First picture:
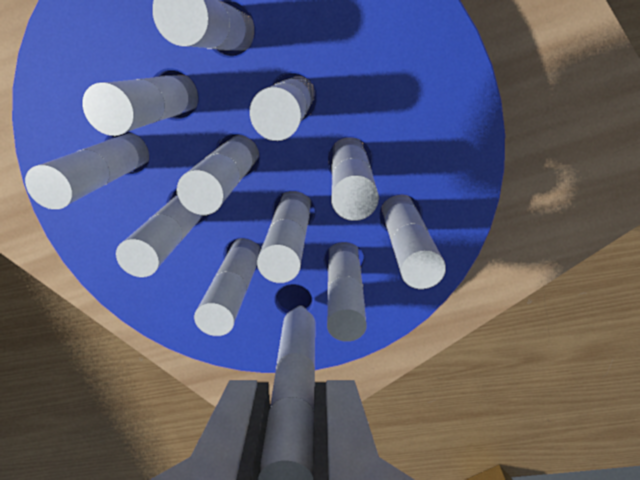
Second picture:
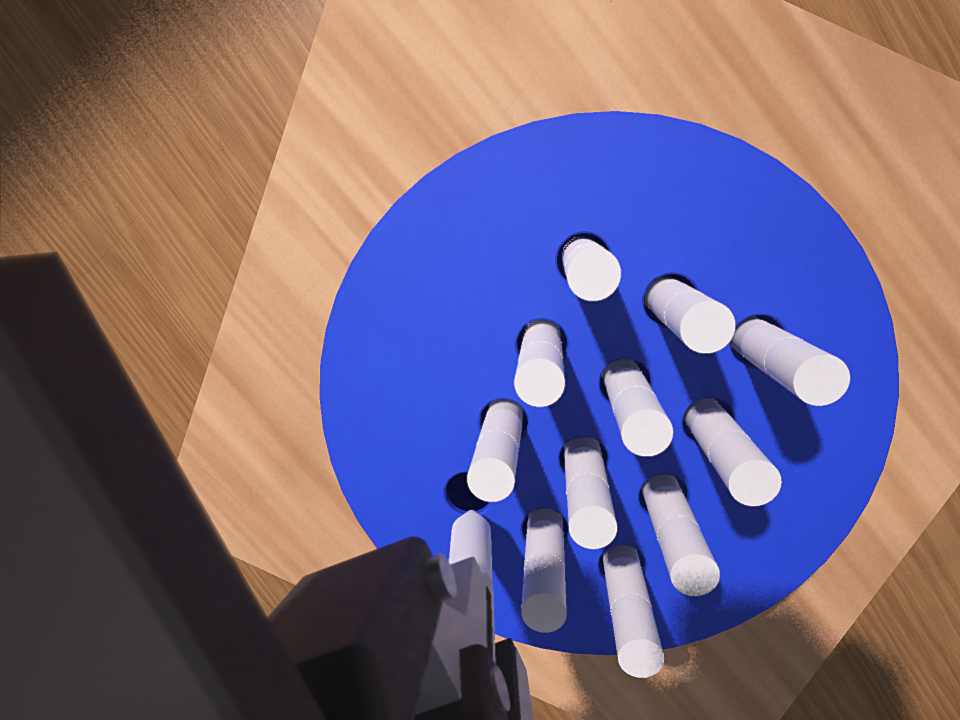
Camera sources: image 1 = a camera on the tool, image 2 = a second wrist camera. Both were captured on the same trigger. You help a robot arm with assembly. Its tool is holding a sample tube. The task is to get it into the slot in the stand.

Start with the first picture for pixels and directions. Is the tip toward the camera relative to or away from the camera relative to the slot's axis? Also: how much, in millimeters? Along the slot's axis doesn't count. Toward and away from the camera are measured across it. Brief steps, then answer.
The first picture: tip at (300, 309), slot at (294, 300)
The second picture: tip at (471, 514), slot at (467, 494)
Let g be the gap along the axis, d the offset away from the first picture's camera, and s the offset to the right in the first picture
s ≈ 2.2 mm
In the first picture it looks 2.0 mm out along the axis: 0.56 g + 0.83 d - 0.01 s = 2.0
In the second picture it looks 2.0 mm across the axis (right is positive): -0.88 d + 0.48 s = 2.0
Solving: g = 5.2 mm, d = -1.1 mm
Answer: 1.1 mm toward
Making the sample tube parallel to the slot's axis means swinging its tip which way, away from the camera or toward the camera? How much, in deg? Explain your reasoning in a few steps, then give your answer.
If it were straight, the sample tube would be seen about 35° from end-on
It's seen about 29° from end-on
Its tail end leans 35 - 29 = 6° toward the camera, so its tip points away from the camera
Answer: 6 deg toward
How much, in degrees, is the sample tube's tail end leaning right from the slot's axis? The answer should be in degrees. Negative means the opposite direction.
+1
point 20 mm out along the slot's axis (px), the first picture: (285, 347)
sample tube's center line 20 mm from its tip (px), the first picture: (296, 353)
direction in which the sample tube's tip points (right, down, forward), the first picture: [0.00, -0.32, 0.95]
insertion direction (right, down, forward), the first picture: [0.04, -0.42, 0.91]
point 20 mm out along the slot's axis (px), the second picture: (454, 542)
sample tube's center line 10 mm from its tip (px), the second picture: (471, 538)
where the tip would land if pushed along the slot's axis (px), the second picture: (474, 502)
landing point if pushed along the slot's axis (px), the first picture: (302, 298)
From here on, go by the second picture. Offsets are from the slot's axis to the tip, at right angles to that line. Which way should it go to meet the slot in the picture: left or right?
Left
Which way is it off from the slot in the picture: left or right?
Right
